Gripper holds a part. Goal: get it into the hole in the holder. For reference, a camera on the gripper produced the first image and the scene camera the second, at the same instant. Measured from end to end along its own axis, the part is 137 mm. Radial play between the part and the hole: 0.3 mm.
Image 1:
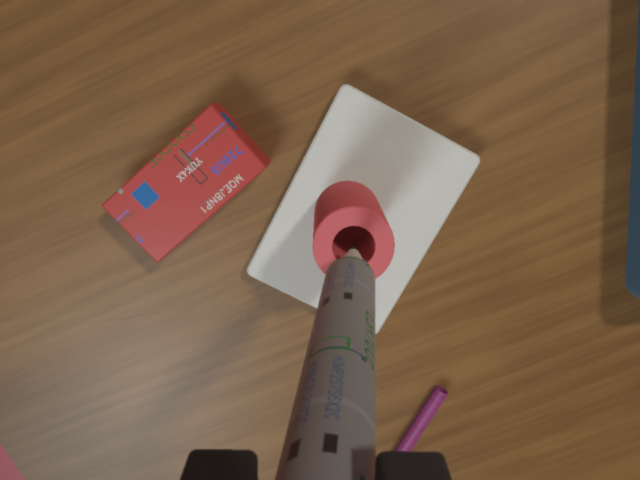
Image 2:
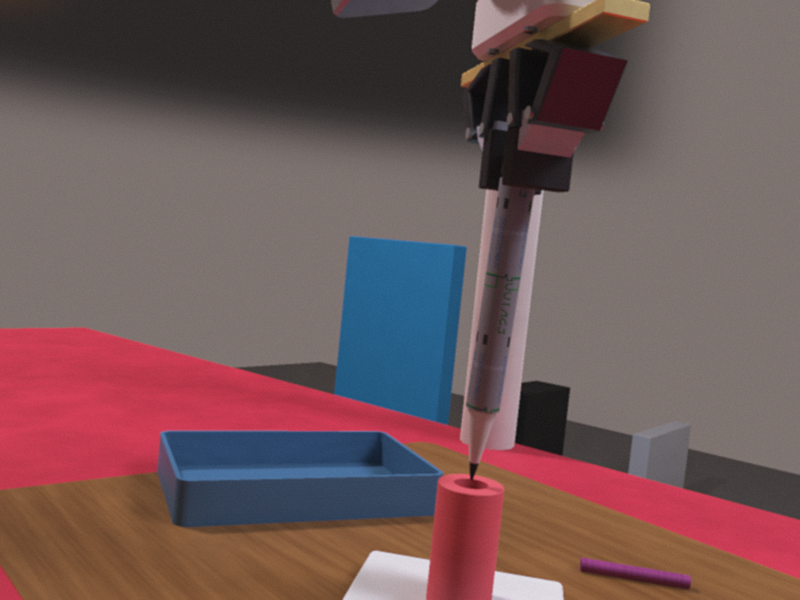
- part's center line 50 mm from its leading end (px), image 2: [489, 362]
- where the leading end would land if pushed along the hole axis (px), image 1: [353, 246]
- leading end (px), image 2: [471, 479]
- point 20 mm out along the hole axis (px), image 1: [357, 265]
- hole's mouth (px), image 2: [471, 483]
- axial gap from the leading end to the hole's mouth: 2 mm
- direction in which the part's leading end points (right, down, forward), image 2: [-0.13, 0.98, 0.15]
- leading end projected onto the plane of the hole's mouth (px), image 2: [471, 483]
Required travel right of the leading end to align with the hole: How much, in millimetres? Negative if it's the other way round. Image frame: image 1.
0
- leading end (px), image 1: [353, 248]
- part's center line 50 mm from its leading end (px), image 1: [346, 307]
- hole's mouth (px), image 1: [353, 246]
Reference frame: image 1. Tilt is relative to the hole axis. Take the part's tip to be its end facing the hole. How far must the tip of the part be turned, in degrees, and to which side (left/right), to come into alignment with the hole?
5 degrees, left
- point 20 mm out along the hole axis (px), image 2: [476, 436]
